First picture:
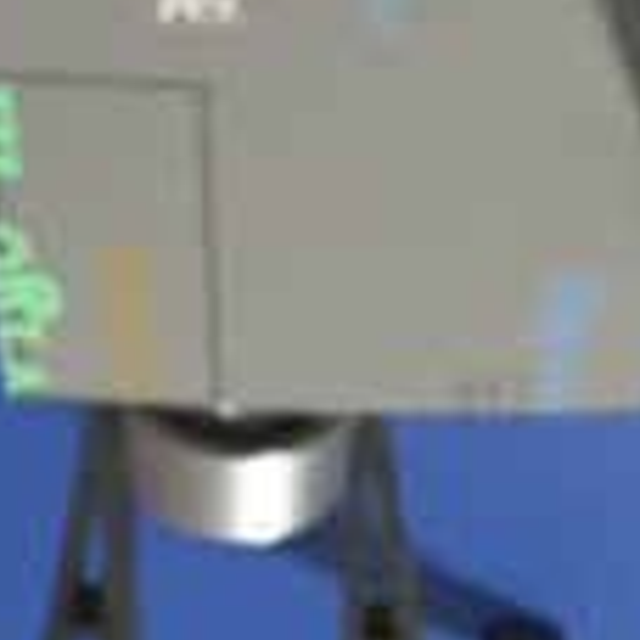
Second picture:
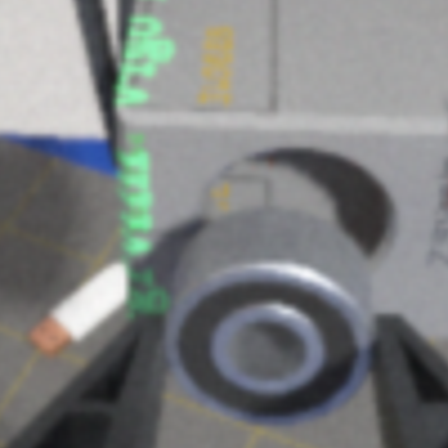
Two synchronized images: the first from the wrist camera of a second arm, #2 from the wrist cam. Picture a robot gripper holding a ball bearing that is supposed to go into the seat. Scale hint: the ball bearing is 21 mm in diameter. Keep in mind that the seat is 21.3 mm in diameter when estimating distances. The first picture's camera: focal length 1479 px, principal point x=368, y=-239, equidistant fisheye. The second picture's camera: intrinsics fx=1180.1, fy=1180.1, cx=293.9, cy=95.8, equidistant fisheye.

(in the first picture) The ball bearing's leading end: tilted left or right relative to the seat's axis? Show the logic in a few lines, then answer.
Leading end at x=238, y=385
10 mm back along its center line: x=233, y=463
If it were straight, that would be at x=241, y=454
The difference has a component of 7.7 px left
At about 10.49 px/mm, that's 7.7 / 10.49 = 0.7 mm
Its back end leans asin(0.7 / 10) = 4° that way, so its leading end points right
Answer: right
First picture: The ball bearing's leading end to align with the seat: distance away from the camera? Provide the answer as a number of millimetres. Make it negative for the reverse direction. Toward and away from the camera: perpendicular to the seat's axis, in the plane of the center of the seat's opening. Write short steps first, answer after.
The first picture: leading end at x=238, y=385, seat at x=263, y=292
The second picture: leading end at x=273, y=289, seat at x=294, y=228
Let g be the gap along the axis, d the offset away from the first picture's camera, and s the offset to the right in the first picture
s ≈ -2.4 mm
In the first picture it looks 8.7 mm out along the axis: 0.73 g - 0.68 d - 0.01 s = 8.7
In the second picture it looks 6.4 mm out along the axis: 0.67 g + 0.74 d + 0.1 s = 6.4
Solving: g = 11.0 mm, d = -1.0 mm
Answer: 1.0
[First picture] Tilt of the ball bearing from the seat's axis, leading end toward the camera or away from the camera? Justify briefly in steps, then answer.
Leading end at x=238, y=385
10 mm back along its center line: x=233, y=463
If it were straight, that would be at x=241, y=454
The difference has a component of 10.1 px toward the camera
At about 7.71 px/mm, that's 10.1 / 7.71 = 1.3 mm
Its back end leans asin(1.3 / 10) = 7° that way, so its leading end points away from the camera
Answer: away
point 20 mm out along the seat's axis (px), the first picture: x=266, y=439
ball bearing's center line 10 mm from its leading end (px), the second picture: x=267, y=349
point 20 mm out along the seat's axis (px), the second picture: x=296, y=360
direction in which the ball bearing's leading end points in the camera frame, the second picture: [0.05, -0.46, 0.89]
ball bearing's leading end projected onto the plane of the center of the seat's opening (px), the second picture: x=273, y=220
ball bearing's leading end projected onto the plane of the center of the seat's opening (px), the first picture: x=236, y=300
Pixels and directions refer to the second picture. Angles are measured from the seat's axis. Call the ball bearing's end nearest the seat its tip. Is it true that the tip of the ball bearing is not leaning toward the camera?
Yes
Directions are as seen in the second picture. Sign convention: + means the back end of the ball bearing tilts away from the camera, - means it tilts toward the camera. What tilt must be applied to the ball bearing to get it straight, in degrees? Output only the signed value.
+8
